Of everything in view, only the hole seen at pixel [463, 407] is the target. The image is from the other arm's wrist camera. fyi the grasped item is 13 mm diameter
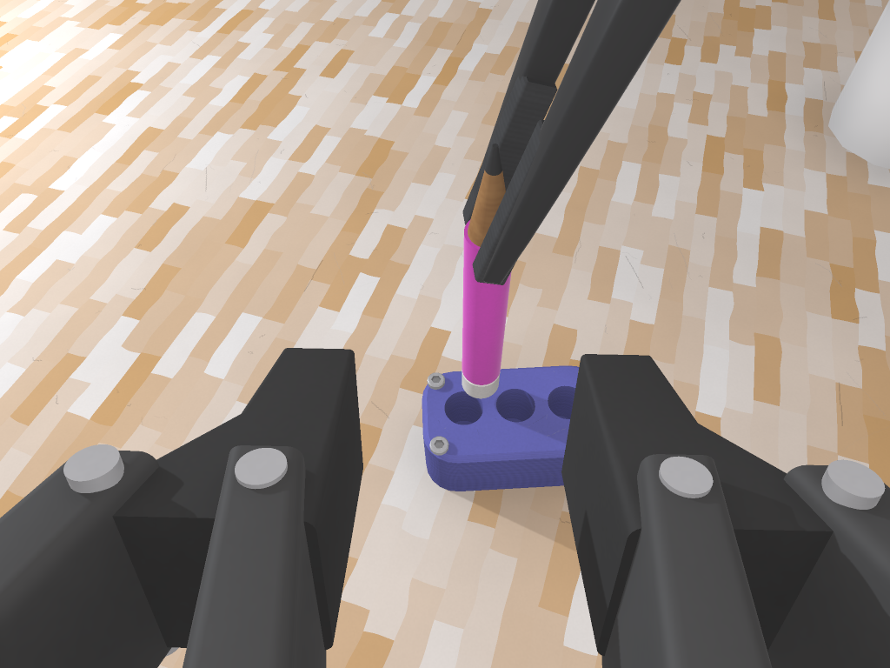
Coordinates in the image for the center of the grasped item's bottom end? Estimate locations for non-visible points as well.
(480, 383)

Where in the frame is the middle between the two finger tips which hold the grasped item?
(482, 247)

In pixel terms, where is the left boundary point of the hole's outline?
(444, 407)

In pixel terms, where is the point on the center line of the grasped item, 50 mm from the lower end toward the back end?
(485, 297)

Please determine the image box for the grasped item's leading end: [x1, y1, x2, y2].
[464, 370, 495, 397]

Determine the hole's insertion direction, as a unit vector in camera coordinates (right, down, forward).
[0.02, 0.61, 0.79]

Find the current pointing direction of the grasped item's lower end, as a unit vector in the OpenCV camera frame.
[0.01, 0.56, 0.83]

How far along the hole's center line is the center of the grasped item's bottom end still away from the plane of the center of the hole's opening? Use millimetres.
5.7 mm

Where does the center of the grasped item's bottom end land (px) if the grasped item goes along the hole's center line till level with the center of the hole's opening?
(479, 392)

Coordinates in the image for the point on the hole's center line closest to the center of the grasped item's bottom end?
(463, 399)

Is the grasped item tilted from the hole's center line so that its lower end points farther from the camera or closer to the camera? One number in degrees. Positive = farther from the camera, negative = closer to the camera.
3

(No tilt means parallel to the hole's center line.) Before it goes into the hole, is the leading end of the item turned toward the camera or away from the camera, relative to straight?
away

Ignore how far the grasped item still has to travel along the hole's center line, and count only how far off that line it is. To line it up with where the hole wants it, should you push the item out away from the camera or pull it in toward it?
Pull in

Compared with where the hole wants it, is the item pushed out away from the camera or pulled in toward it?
Pushed out

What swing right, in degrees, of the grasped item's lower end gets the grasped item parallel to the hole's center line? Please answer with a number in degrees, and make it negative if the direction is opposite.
1
